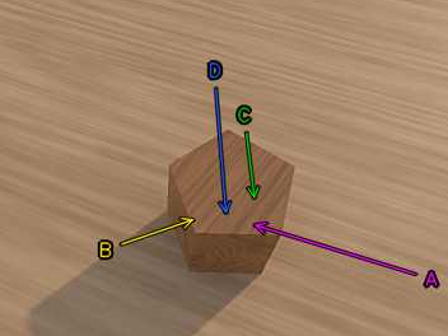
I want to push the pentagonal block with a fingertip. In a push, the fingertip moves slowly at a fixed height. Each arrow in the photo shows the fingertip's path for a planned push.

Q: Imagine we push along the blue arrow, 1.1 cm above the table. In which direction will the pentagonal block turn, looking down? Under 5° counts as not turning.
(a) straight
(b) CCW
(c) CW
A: a
